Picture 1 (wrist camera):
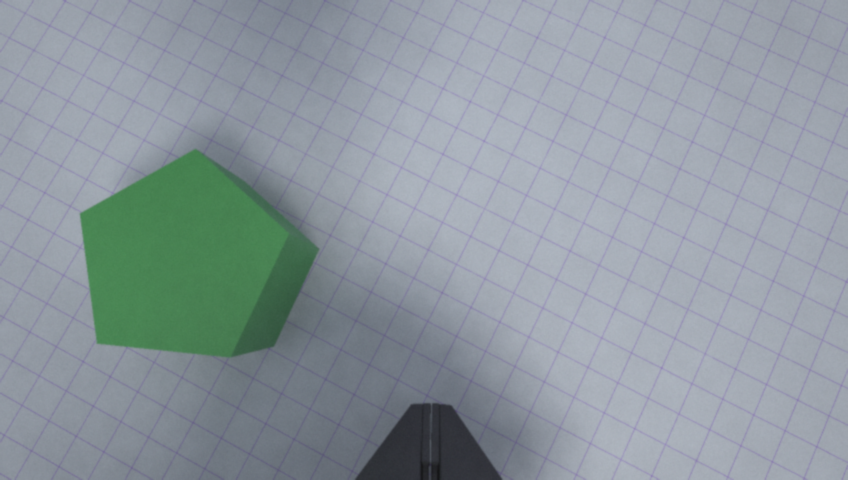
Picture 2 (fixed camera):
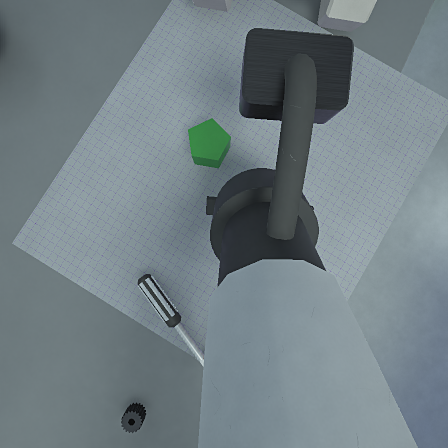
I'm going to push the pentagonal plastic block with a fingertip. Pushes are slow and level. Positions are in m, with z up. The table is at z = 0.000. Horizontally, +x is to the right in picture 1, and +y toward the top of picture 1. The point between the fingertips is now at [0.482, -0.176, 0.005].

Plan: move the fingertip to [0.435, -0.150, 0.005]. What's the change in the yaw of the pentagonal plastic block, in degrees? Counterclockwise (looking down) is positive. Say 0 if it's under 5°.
-24

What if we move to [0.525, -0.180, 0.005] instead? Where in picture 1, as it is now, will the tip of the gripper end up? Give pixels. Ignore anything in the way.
[613, 431]
